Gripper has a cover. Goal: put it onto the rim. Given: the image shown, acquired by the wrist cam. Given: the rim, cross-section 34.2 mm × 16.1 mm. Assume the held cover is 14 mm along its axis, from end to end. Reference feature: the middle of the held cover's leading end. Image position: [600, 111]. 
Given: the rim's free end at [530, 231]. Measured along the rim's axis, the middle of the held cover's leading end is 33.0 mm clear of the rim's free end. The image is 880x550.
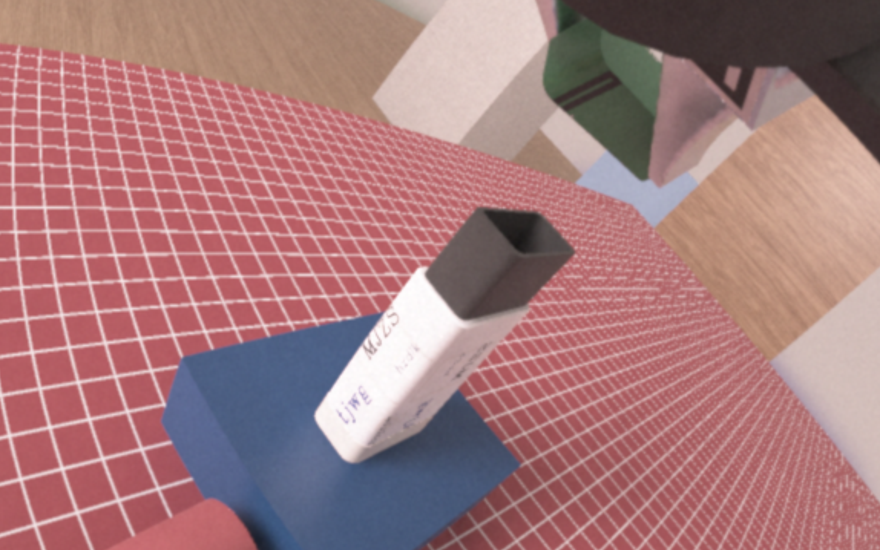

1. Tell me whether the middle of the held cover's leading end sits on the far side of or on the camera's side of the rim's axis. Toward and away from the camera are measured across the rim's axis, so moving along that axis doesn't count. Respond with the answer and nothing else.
camera's side
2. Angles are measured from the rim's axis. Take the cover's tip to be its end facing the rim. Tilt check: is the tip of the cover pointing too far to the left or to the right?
left
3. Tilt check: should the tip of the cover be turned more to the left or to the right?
right
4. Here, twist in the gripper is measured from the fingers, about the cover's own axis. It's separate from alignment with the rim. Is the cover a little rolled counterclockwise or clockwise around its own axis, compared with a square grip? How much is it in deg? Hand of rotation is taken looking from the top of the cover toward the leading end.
clockwise, 31 deg
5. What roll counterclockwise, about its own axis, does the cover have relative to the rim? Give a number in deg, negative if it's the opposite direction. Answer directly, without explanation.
-35
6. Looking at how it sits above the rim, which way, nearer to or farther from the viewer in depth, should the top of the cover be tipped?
Away from the viewer
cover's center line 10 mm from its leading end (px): [638, 93]
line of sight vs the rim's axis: 72 deg
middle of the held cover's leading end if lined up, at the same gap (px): [624, 131]
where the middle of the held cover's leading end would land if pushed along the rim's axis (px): [505, 215]
